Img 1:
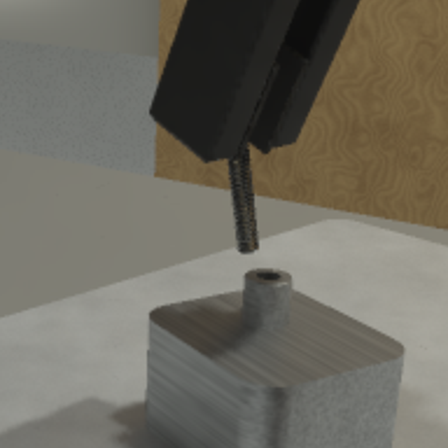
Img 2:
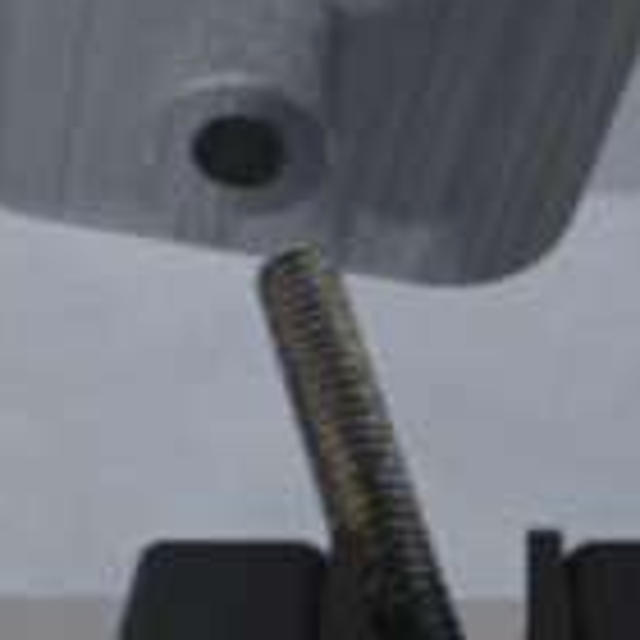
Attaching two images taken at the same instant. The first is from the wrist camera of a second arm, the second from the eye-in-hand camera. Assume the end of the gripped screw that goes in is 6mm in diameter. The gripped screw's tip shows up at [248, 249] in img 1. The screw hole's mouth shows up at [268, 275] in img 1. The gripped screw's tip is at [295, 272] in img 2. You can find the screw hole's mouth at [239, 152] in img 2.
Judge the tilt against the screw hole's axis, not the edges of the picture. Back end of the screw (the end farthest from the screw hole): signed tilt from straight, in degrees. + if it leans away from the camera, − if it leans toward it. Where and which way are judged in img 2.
-3°
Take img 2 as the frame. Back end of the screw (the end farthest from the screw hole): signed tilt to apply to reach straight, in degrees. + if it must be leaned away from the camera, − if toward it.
3°
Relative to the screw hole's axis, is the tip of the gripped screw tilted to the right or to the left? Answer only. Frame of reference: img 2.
left
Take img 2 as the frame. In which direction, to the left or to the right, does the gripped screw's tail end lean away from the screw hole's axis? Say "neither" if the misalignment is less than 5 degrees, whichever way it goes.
right
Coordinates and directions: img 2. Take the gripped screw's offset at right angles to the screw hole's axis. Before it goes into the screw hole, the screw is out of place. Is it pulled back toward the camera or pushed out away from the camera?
Pushed out
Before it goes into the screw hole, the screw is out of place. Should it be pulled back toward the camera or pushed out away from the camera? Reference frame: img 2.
Pulled back
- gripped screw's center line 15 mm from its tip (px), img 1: [243, 199]
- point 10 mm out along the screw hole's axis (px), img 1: [271, 240]
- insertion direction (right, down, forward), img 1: [-0.03, 0.92, 0.40]
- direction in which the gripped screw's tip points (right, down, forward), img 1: [0.14, 0.81, 0.57]
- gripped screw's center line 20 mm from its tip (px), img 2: [364, 488]
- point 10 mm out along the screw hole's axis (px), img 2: [228, 253]
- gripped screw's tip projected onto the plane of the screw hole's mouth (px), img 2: [300, 200]
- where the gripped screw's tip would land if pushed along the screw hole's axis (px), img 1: [246, 274]
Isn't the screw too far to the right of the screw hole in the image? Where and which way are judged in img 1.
No
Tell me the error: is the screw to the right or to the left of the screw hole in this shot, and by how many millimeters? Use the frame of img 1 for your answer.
To the left, 6.0 millimeters
